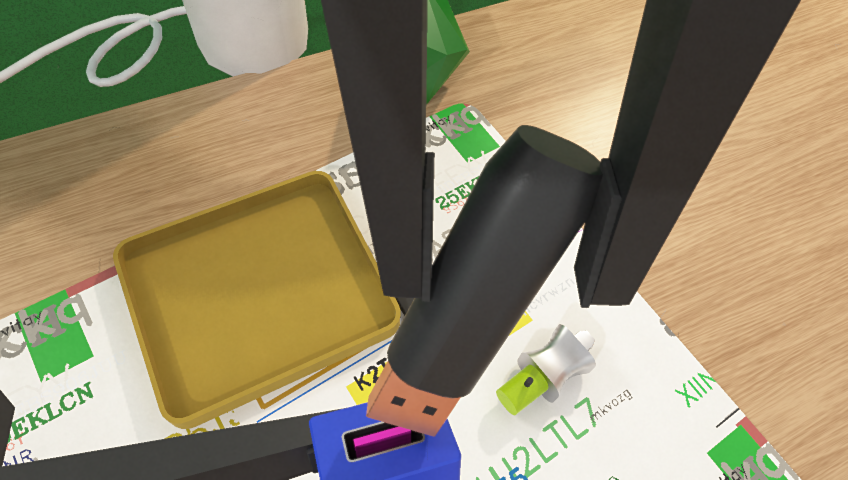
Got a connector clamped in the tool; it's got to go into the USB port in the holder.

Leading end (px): (401, 416)
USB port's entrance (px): (383, 437)
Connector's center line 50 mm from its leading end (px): (553, 164)
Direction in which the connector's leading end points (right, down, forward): [-0.39, 0.76, 0.51]
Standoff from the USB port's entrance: 4 mm
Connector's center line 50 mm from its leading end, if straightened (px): (387, 161)
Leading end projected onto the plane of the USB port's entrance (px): (402, 430)
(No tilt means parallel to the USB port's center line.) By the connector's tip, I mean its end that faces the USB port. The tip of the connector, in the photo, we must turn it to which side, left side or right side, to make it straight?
right
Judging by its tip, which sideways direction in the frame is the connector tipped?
Left
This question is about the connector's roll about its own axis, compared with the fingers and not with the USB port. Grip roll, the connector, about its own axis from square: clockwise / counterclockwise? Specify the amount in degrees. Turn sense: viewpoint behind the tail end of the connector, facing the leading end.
Counterclockwise, 2°
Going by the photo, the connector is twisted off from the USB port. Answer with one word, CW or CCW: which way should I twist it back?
CCW
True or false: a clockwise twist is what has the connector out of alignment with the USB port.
True
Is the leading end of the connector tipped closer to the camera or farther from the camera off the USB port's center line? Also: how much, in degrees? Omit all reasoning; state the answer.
Closer, 5°
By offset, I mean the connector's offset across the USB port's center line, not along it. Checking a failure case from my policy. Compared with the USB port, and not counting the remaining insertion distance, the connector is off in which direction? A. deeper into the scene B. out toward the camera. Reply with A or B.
A
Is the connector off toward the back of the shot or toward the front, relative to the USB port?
Toward the back
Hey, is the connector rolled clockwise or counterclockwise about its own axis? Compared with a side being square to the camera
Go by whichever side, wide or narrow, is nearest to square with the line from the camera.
Counterclockwise
